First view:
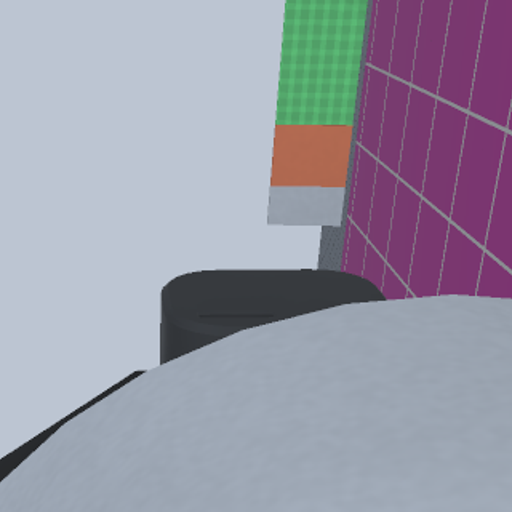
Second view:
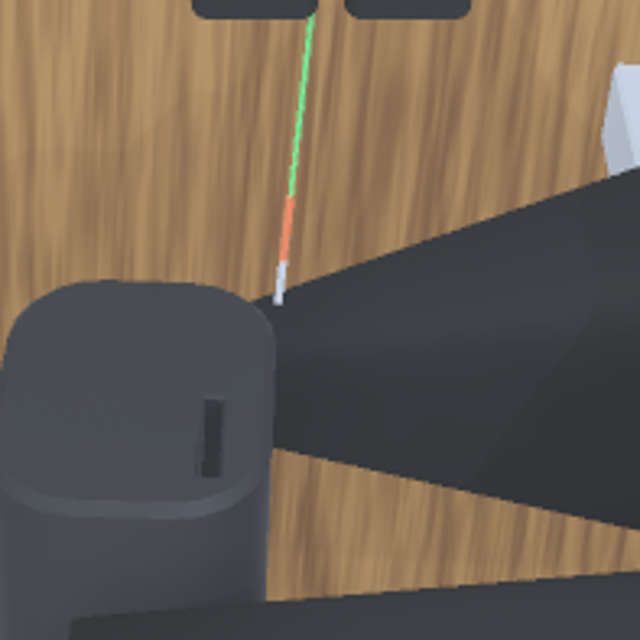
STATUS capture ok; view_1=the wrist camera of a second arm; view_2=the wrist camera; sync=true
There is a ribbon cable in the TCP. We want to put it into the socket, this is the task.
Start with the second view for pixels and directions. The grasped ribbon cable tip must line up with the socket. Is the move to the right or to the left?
Left
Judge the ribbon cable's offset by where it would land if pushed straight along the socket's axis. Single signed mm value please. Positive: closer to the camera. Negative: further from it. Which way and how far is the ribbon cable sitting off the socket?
-6
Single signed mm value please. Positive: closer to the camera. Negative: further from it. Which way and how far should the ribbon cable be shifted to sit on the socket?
6
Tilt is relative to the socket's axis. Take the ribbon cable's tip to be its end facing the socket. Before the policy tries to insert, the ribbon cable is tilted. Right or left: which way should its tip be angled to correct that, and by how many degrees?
Right, 3 degrees
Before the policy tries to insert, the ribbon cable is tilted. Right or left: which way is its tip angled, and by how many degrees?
Left, 3 degrees
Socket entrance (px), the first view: [236, 314]
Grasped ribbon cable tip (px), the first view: [303, 224]
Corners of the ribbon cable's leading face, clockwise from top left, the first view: [266, 223], [339, 224], [340, 226], [267, 224]
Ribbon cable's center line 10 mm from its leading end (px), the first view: [313, 124]
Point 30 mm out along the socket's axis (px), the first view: [252, 24]
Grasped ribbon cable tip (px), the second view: [282, 272]
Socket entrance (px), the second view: [211, 434]
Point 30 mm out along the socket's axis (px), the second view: [219, 112]
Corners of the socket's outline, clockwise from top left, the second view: [205, 397], [223, 397], [218, 474], [199, 473]
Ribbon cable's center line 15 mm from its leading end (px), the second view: [300, 111]
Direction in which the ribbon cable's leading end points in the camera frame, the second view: [-0.10, 0.89, 0.45]
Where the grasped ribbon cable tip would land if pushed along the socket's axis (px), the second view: [276, 386]
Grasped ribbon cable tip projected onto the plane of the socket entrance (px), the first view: [294, 329]
